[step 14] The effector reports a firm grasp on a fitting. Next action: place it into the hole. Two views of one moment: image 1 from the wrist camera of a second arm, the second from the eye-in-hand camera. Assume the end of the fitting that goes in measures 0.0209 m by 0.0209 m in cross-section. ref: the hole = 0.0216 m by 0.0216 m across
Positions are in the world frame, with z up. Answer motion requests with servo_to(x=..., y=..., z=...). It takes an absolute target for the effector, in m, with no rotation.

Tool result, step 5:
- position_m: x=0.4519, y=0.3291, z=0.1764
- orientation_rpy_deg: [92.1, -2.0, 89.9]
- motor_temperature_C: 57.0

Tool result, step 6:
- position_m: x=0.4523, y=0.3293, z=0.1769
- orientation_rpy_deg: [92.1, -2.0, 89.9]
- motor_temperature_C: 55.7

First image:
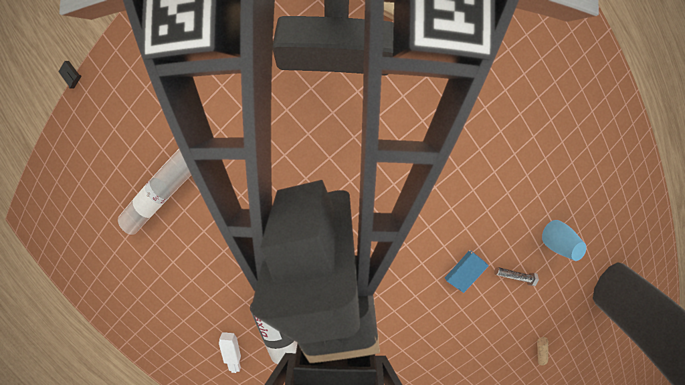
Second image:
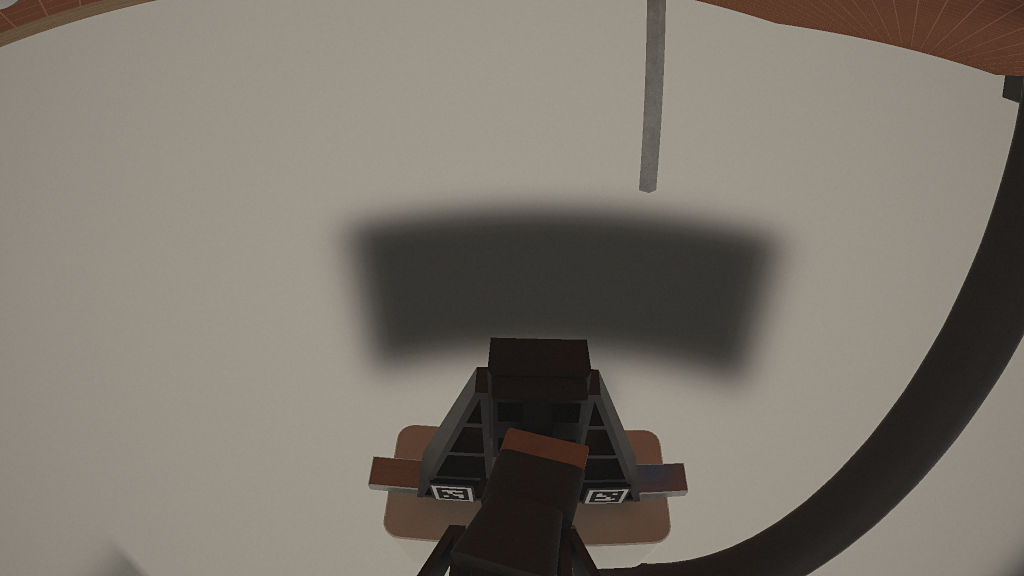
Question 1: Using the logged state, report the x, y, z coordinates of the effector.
x=0.4523, y=0.3293, z=0.1769
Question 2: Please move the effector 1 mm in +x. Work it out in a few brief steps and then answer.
Now at x=0.4523, y=0.3293, z=0.1769
Move by x=0.0010, y=0.0000, z=0.0000
x: 0.4523 + 0.0010 = 0.4533
y: 0.3293 + 0.0000 = 0.3293
z: 0.1769 + 0.0000 = 0.1769
=> servo_to(x=0.4533, y=0.3293, z=0.1769)
